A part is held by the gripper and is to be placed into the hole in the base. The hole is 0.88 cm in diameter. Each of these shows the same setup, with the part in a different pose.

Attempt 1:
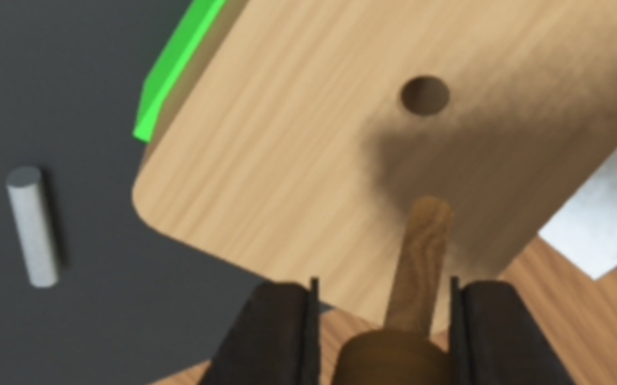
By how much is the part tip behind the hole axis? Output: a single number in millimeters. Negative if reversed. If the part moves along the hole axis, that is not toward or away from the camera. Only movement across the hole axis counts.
5.8

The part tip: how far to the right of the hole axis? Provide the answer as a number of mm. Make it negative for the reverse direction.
-0.4

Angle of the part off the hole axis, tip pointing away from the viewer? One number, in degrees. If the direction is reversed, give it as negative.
-3
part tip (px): (431, 211)
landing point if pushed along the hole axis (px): (425, 125)
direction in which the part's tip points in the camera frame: [0.18, -0.56, 0.81]
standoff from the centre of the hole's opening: 23.0 mm

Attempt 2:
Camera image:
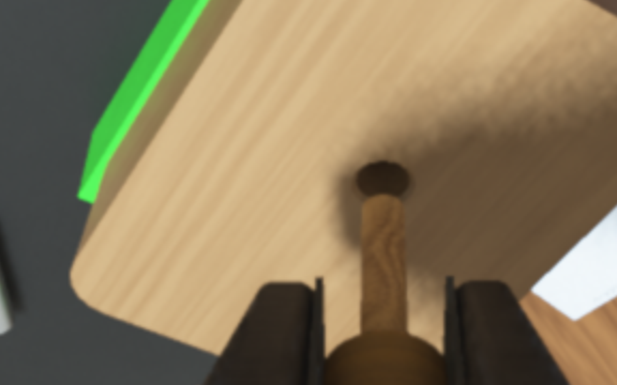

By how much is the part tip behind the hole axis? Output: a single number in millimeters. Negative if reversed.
1.9

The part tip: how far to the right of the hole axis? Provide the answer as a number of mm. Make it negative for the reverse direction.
-0.1

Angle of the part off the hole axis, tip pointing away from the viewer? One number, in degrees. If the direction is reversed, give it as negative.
0
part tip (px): (383, 210)
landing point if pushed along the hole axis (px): (382, 192)
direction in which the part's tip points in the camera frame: [-0.02, -0.57, 0.82]
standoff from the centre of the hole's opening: 4.0 mm

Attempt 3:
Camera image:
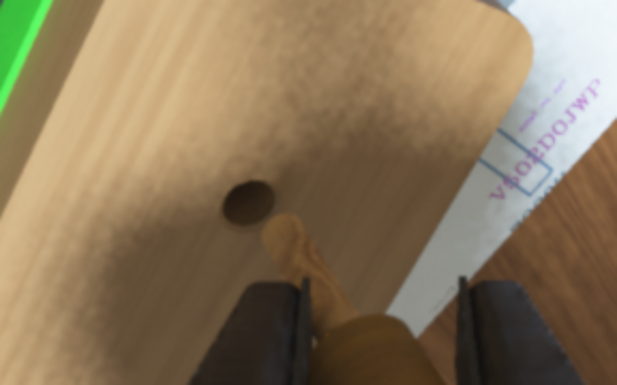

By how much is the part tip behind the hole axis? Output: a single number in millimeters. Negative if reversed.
3.6

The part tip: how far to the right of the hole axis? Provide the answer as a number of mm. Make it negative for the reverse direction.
2.8

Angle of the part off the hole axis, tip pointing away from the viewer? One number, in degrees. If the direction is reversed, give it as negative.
-1
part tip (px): (281, 231)
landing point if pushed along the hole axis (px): (273, 214)
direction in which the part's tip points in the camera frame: [-0.43, -0.43, 0.79]
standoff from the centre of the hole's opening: 4.5 mm
